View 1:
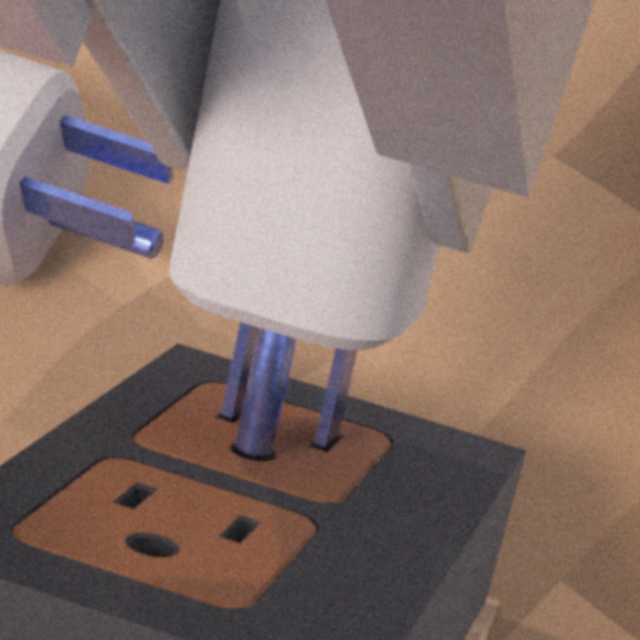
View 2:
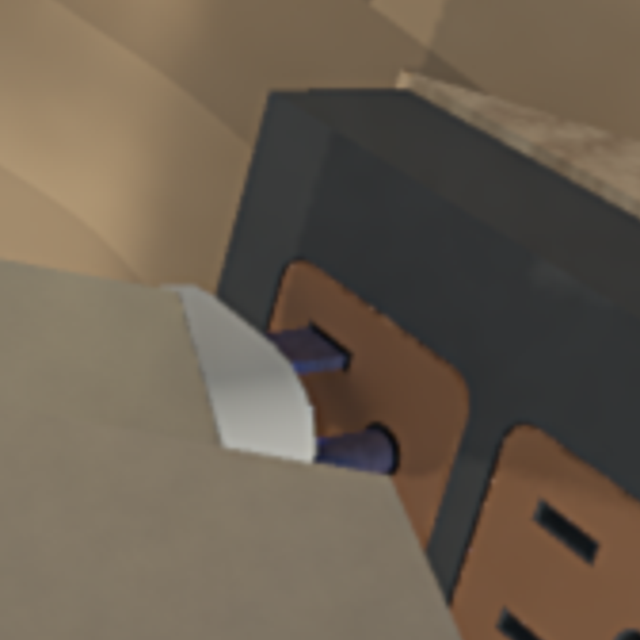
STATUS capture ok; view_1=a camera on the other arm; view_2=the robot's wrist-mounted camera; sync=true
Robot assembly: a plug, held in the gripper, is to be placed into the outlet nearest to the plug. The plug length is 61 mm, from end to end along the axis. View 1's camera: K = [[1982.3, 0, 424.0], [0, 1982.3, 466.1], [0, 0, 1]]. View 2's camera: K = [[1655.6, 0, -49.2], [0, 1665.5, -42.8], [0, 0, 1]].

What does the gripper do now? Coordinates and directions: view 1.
It's lined up and straight, so guide it straight in.
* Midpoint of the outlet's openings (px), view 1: (267, 438)
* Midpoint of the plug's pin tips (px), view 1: (267, 437)
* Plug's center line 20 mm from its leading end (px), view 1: (299, 287)
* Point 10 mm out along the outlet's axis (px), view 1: (283, 364)
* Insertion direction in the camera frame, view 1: [-0.23, 0.91, 0.35]
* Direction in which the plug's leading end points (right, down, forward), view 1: [-0.23, 0.91, 0.35]
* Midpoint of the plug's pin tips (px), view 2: (343, 421)
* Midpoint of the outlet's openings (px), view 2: (344, 420)
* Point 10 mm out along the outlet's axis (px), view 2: (277, 430)
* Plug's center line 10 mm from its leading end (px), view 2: (276, 432)
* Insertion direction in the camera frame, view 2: [0.85, 0.03, 0.52]
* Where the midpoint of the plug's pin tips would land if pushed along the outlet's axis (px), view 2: (344, 421)
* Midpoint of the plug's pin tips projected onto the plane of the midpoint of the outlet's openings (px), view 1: (267, 438)
